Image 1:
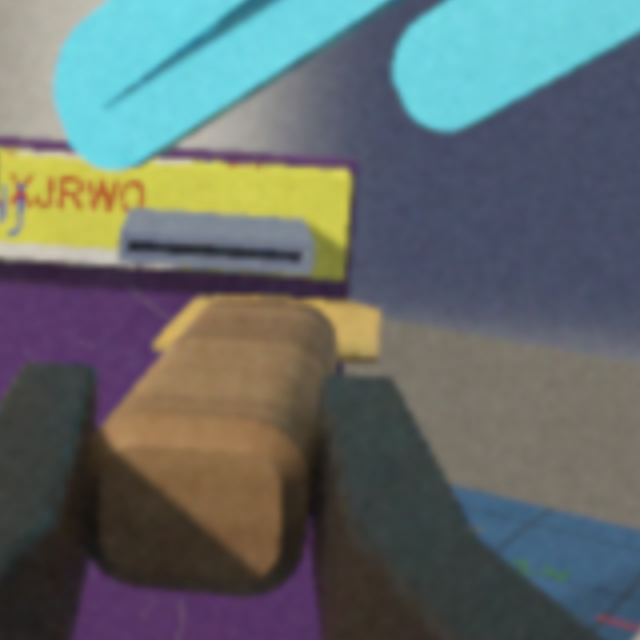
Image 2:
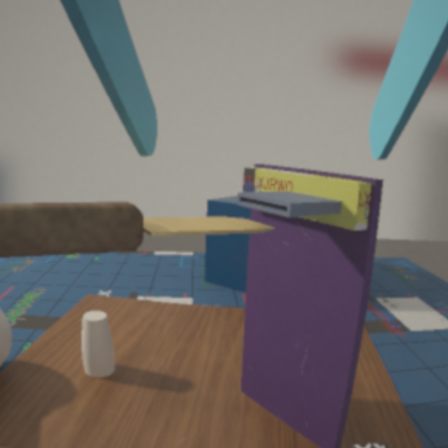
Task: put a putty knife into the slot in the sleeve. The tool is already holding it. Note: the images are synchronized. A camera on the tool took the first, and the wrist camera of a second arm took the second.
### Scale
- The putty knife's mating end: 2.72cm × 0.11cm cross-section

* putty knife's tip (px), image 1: (289, 300)
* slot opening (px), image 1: (215, 252)
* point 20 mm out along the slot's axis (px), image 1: (215, 274)
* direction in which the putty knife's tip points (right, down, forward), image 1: [0.14, 0.00, 0.99]
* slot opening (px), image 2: (261, 203)
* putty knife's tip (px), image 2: (259, 223)
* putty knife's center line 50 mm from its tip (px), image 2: (118, 226)
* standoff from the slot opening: 0.010 m
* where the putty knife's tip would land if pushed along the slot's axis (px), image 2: (281, 222)
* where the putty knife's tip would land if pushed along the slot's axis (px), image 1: (286, 288)
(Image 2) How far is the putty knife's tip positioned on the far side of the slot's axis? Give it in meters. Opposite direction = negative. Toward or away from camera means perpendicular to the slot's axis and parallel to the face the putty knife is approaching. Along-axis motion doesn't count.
-0.010
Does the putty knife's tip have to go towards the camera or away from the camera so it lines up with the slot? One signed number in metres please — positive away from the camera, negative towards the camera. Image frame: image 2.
0.010
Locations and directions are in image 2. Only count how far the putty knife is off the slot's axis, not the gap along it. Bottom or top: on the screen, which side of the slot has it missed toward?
bottom
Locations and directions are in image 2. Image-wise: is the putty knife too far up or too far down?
Too far down
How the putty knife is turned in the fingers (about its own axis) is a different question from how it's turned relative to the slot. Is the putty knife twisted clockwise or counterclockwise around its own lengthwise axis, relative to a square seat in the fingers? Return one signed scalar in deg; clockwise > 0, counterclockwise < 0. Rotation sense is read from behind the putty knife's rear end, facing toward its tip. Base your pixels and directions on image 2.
0
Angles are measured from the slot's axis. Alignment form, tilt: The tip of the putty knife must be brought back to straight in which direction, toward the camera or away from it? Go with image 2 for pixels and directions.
The tip must be brought back 6° away from the camera.
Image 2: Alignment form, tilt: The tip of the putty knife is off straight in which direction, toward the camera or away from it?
The tip is off straight by 6° toward the camera.
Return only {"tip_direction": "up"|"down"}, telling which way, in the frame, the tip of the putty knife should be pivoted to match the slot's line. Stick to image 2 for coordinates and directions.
{"tip_direction": "up"}
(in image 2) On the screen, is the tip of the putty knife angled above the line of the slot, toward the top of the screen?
No
